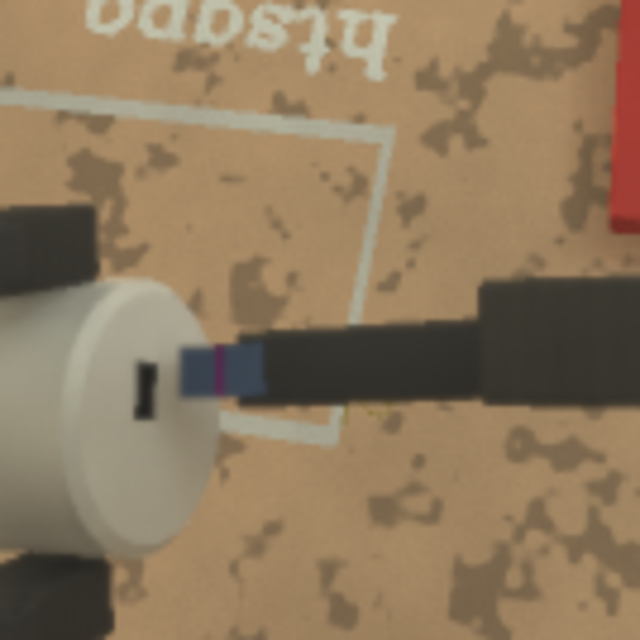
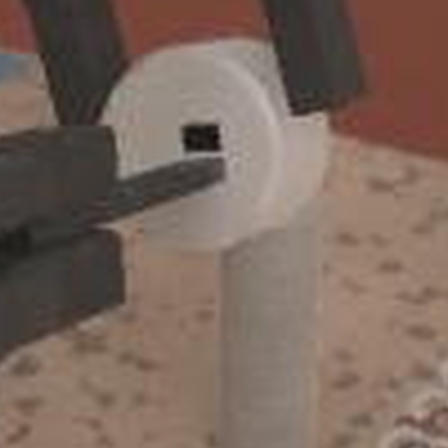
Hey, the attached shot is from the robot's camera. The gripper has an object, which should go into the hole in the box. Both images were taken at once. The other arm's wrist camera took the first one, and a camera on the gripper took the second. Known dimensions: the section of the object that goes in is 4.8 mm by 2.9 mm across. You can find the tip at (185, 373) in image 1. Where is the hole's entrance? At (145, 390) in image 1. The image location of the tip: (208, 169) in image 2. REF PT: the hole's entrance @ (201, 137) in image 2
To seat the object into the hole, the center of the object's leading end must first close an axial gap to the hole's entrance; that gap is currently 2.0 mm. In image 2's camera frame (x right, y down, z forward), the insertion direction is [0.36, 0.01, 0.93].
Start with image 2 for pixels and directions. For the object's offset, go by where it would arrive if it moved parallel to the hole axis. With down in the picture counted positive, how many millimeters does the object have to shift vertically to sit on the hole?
-4.0 mm
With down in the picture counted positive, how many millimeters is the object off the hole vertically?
4.0 mm
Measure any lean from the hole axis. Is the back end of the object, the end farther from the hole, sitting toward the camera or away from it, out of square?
Toward the camera
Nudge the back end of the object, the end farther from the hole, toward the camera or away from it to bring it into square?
Away from it
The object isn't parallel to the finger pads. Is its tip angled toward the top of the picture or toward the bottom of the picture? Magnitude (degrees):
Down, 0.1°
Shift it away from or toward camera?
Away
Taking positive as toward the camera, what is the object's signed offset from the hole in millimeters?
+0.8 mm
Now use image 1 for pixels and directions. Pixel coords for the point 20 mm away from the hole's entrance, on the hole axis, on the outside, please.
(333, 391)
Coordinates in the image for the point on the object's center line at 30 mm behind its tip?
(473, 359)
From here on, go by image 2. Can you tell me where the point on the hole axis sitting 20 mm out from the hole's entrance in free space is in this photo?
(121, 159)
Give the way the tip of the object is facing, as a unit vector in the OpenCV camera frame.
[0.32, 0.02, 0.95]
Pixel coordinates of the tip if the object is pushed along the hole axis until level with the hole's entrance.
(215, 167)
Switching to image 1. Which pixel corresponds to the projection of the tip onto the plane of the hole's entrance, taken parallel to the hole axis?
(168, 373)
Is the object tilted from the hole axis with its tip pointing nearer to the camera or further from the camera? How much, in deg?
0.0°
